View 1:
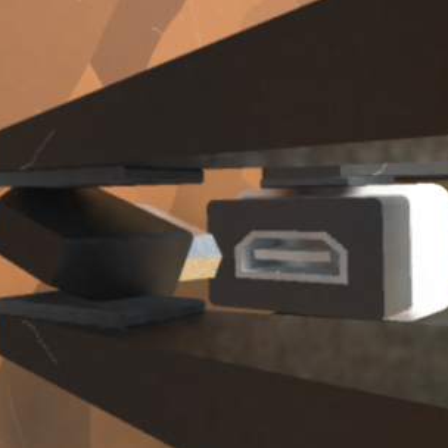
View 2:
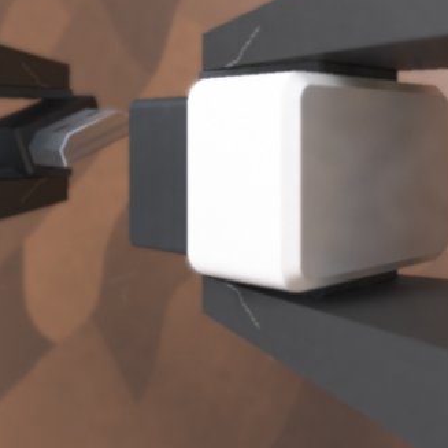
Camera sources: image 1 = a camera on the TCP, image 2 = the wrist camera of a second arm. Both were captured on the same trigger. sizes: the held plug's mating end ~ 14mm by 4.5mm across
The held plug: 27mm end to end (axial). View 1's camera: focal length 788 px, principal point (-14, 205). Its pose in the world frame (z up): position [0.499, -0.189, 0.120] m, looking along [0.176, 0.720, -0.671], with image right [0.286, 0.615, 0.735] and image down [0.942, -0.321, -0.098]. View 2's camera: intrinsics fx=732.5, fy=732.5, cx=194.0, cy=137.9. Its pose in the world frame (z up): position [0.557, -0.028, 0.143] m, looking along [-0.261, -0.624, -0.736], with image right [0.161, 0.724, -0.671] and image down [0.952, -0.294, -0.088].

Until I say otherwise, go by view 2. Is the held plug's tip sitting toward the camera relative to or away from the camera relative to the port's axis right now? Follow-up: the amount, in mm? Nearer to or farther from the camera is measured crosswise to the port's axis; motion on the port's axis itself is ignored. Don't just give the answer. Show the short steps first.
View 2: tip at (98, 135), port at (212, 169)
View 1: tip at (173, 236), port at (288, 255)
Let g be the gap along the axis, d the offset away from view 2's camera, and s the offset downward in view 2
s ≈ -4.4 mm
In view 2 it looks 17.3 mm out along the axis: 0.71 g - 0.71 d - 0.02 s = 17.3
In view 1 it looks 12.5 mm out along the axis: 0.44 g + 0.89 d + 0.15 s = 12.5
Solving: g = 26.1 mm, d = 1.9 mm
Answer: Away, 1.9 mm
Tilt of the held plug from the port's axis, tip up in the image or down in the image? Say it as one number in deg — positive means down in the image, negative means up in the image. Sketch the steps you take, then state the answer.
Tip at (98, 135)
20 mm back along its center line: (28, 131)
If it were straight, that would be at (28, 135)
The difference has a component of 4.3 px up in the image
At about 5.88 px/mm, that's 4.3 / 5.88 = 0.7 mm
Its tail end leans asin(0.7 / 20) = 2° that way, so its tip points down in the image
Answer: 2
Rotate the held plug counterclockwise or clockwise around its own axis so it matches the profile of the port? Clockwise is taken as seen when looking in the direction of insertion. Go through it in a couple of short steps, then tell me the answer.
Across its tip, its midline runs from (94, 121) to (102, 148)
Matched to the port, that would run from (98, 120) to (98, 150)
So it's rolled about 22° clockwise
Answer: Counterclockwise
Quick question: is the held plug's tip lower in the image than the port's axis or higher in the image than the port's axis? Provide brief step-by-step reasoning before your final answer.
Tip at (98, 135), port at (212, 169)
Gap along the axis ≈ 26.2 mm
Pushed straight in, it lands at (223, 134)
Its miss has a component of 35.4 px up in the image
Scale that way ≈ 8.11 px/mm
Offset = 35.4 / 8.11 = 4.4 mm
Answer: Higher
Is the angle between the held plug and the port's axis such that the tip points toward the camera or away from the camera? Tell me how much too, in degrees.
0°
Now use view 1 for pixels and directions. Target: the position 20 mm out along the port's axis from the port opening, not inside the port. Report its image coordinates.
(215, 267)
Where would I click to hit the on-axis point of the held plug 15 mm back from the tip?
(96, 238)
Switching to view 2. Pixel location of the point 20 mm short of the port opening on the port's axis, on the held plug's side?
(113, 165)
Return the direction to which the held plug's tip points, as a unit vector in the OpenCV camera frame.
[0.69, 0.04, -0.72]
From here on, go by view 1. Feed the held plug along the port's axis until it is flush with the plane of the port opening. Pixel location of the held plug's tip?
(274, 225)
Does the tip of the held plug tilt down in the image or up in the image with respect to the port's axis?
Down
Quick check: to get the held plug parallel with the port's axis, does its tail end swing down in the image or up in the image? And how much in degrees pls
Down, 2°
